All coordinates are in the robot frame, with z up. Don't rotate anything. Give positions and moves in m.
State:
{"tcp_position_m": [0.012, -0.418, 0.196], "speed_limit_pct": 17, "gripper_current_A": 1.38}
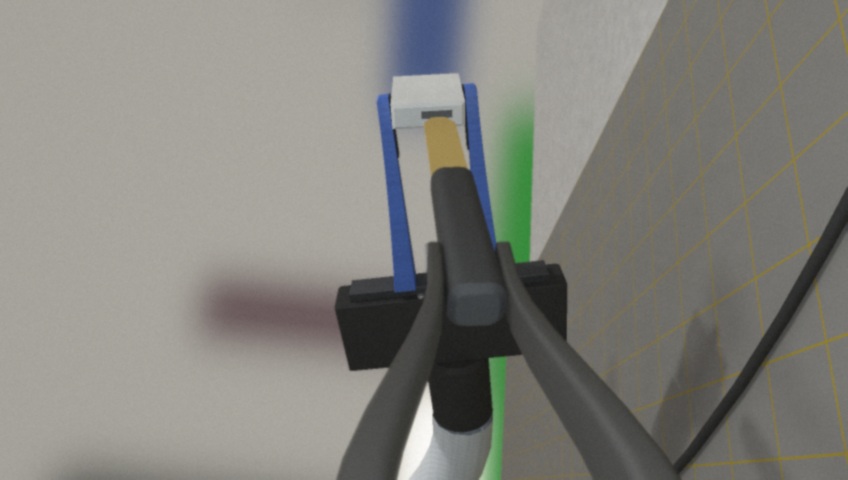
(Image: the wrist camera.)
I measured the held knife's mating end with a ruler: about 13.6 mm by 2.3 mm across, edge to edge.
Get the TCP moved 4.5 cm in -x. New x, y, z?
[-0.033, -0.418, 0.196]
